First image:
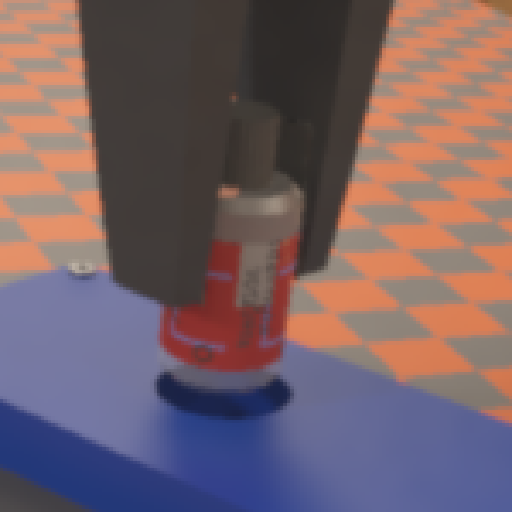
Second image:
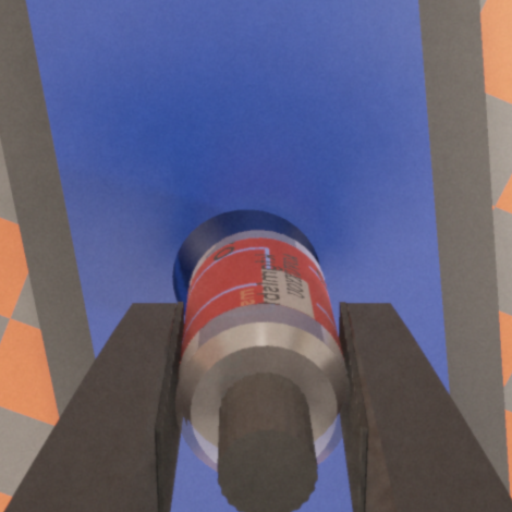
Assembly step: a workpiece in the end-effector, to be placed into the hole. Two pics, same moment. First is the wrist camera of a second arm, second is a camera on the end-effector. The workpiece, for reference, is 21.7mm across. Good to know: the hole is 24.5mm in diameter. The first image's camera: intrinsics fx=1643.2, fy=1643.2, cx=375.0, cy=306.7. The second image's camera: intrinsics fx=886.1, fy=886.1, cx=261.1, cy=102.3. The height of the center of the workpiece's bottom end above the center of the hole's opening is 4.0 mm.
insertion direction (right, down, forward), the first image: [-0.11, 0.93, 0.36]
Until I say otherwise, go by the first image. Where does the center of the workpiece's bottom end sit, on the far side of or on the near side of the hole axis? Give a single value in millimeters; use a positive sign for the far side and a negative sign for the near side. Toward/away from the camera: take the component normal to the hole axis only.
-1
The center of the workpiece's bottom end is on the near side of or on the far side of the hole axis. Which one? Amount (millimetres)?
near side, 1 mm
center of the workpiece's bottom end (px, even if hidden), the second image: (257, 290)
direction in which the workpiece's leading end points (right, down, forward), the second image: [-0.03, -0.21, 0.98]
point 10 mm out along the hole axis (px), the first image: (228, 337)
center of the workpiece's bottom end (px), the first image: (218, 370)
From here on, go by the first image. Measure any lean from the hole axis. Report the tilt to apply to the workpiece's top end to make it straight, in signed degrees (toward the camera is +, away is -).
-2.7°
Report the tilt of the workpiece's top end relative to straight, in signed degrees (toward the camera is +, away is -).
+2.7°
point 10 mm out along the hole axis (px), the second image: (246, 308)
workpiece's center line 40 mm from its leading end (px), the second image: (265, 433)
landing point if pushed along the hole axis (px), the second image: (257, 279)
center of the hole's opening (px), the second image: (246, 279)
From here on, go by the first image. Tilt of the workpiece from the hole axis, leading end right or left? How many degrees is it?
left, 1.4°
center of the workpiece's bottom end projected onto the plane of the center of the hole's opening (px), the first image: (217, 391)
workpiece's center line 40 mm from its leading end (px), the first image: (242, 155)
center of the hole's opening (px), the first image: (223, 389)
